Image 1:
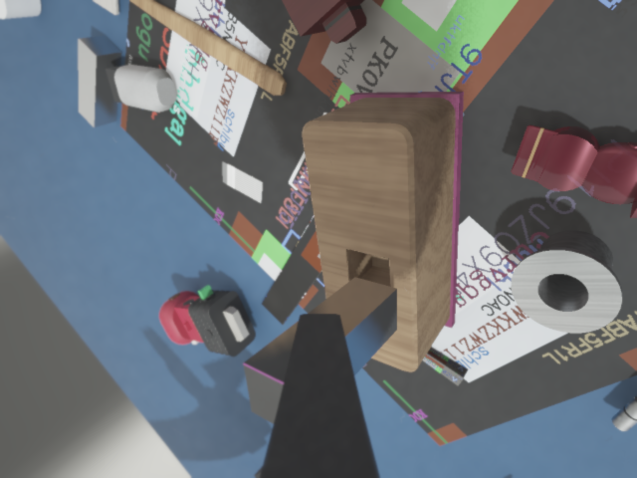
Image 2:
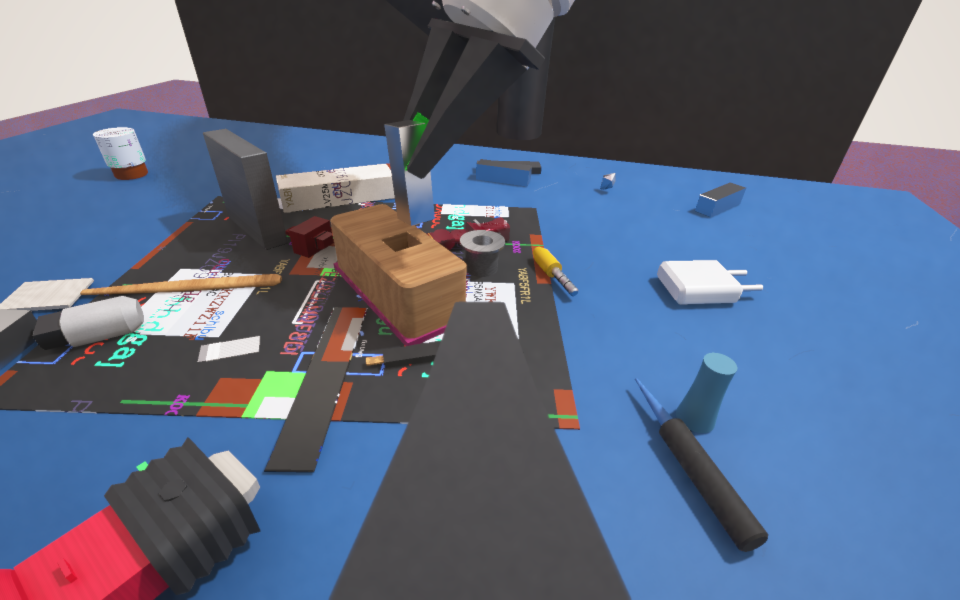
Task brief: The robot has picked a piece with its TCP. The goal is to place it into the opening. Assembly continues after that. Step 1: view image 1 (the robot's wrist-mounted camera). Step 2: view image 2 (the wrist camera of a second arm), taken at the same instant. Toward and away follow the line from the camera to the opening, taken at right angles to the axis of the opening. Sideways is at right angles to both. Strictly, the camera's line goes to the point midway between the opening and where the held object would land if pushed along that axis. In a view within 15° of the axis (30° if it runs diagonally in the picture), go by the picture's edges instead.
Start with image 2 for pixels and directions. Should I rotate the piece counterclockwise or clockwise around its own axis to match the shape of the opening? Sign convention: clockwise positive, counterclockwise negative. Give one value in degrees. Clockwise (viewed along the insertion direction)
+1
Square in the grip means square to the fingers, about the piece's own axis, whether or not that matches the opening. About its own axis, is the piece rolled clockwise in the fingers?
No
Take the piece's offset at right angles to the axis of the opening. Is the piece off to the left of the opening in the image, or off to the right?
It's off to the right.
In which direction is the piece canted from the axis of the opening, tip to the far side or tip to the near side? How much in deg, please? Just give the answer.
Near side, 6°
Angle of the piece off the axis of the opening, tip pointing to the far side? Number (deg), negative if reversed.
-6
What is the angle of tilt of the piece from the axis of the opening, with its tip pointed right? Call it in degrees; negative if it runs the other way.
+4
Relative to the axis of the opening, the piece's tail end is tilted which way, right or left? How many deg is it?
Left, 4°
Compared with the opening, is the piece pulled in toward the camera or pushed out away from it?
Pushed out
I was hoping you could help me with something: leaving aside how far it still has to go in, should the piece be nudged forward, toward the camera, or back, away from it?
forward
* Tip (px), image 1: (376, 302)
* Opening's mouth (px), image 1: (368, 274)
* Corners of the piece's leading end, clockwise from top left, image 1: (355, 276), (397, 288), (397, 329), (356, 316)
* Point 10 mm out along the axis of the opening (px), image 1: (354, 288)
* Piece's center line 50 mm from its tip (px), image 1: (282, 388)
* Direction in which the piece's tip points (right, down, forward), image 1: [0.59, -0.35, 0.72]
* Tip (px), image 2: (416, 219)
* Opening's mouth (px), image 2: (401, 241)
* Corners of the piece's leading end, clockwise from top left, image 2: (397, 219), (420, 212), (435, 219), (411, 226)
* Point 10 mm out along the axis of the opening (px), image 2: (400, 226)
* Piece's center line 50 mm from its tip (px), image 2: (405, 133)
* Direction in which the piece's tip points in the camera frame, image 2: [0.04, 0.86, 0.51]
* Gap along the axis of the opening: 13 mm
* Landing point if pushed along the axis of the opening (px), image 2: (417, 237)
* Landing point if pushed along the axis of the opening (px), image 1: (392, 284)
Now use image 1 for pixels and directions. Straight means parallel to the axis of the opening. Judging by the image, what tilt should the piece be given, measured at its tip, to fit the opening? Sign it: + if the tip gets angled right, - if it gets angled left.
-4°
